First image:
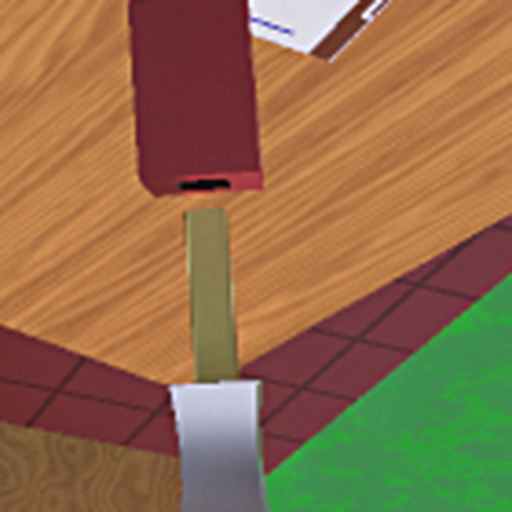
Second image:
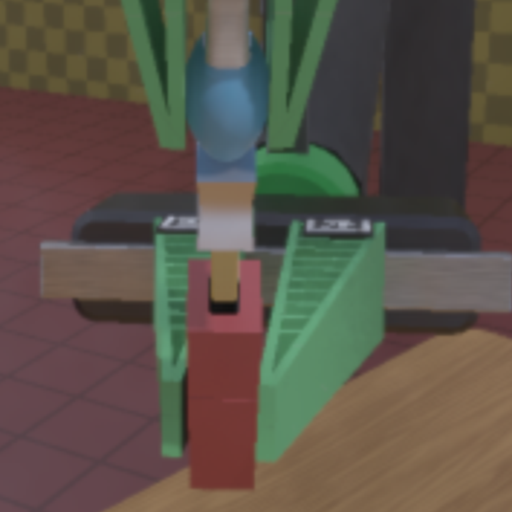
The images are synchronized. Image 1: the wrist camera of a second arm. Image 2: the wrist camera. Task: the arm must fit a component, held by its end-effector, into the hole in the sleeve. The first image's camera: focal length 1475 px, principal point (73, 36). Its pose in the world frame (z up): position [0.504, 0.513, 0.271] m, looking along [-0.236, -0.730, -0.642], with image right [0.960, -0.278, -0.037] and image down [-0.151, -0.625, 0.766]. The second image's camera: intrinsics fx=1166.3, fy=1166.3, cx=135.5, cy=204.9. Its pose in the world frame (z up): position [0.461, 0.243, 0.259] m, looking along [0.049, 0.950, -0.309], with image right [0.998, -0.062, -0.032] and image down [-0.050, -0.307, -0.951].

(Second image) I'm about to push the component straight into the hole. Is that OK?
Yes. It's lined up and straight, so slide it straight in.
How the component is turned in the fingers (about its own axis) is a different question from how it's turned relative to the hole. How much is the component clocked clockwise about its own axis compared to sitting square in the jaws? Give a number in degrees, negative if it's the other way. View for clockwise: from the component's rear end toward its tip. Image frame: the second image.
0
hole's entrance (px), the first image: (204, 184)
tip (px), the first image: (206, 212)
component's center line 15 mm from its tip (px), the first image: (217, 378)
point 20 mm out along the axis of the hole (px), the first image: (219, 406)
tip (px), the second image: (224, 283)
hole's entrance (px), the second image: (224, 294)
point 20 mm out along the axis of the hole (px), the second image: (225, 198)
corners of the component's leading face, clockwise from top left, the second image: (211, 265), (236, 265), (237, 301), (211, 301)
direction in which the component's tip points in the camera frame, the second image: [0.05, 0.70, 0.71]
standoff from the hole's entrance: 2.6 mm
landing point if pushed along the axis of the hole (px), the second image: (224, 294)
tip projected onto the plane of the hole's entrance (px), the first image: (204, 184)
